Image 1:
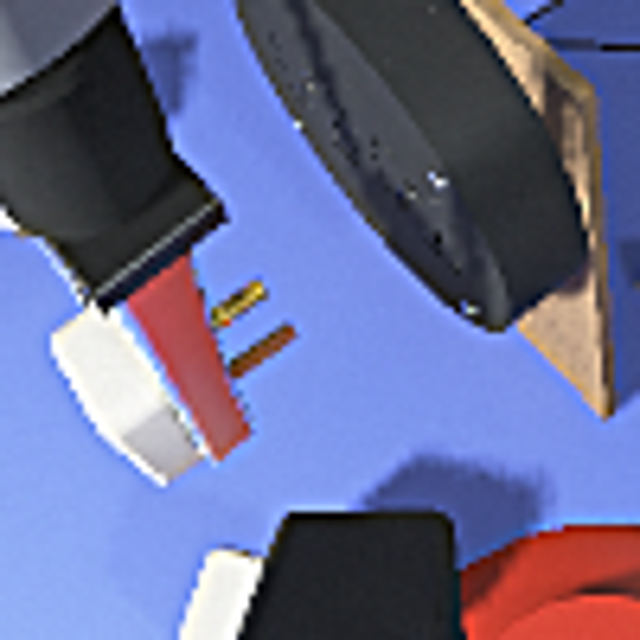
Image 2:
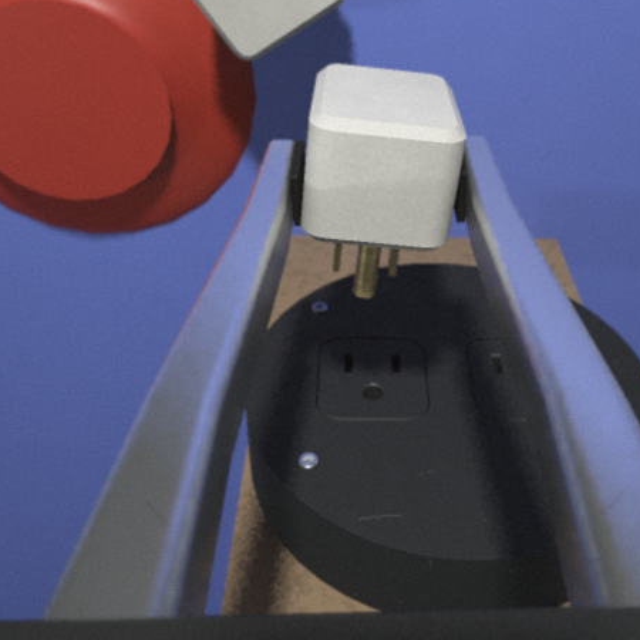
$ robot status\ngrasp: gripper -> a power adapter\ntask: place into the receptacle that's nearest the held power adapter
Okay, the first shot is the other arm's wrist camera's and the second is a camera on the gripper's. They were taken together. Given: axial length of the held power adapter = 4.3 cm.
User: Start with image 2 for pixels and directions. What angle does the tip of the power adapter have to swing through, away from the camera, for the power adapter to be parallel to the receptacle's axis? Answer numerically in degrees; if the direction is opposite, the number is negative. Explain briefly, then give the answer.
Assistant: If it were straight, the power adapter would be seen about 54° from end-on
It's seen about 59° from end-on
Its tail end leans 59 - 54 = 5° further from the camera, so its tip points nearer to the camera
=> 5

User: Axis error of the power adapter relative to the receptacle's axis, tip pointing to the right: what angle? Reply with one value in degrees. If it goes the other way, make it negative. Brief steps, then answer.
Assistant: Tip at (364, 279)
30 mm back along its center line: (379, 155)
If it were straight, that would be at (367, 159)
The difference has a component of 12.6 px to the right
At about 4.9 px/mm, that's 12.6 / 4.9 = 2.6 mm
Its tail end leans asin(2.6 / 30) = 5° that way, so its tip points to the left
=> -5

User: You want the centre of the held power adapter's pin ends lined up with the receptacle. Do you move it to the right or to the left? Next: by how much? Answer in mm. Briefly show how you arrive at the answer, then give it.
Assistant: Tip at (364, 279), receptacle at (372, 375)
Gap along the axis ≈ 39.3 mm
Pushed straight in, it lands at (360, 408)
Its miss has a component of 10.7 px to the left
Scale that way ≈ 3.93 px/mm
Offset = 10.7 / 3.93 = 2.7 mm
=> right, 2.7 mm

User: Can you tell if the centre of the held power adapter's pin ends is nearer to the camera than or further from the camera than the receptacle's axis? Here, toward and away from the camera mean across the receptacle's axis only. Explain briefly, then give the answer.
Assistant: Image 2: tip at (364, 279), receptacle at (372, 375)
Image 1: tip at (271, 297), receptacle at (416, 206)
Let g be the gap along the axis, d the offset away from image 2's camera, and s the offset to the right in image 2
s ≈ -2.7 mm
In image 2 it looks 20.9 mm out along the axis: 0.74 g + 0.68 d + 0.01 s = 20.9
In image 1 it looks 35.9 mm out along the axis: 0.98 g + 0.19 d + 0.1 s = 35.9
Solving: g = 39.2 mm, d = -11.9 mm
=> nearer
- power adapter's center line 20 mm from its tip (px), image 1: (194, 352)
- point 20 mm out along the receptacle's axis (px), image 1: (345, 259)
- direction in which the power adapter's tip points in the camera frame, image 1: [0.80, -0.57, 0.18]
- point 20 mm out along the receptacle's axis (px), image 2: (374, 315)
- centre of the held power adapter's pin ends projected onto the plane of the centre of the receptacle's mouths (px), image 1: (417, 188)

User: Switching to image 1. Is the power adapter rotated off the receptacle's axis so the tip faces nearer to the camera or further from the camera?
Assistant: nearer
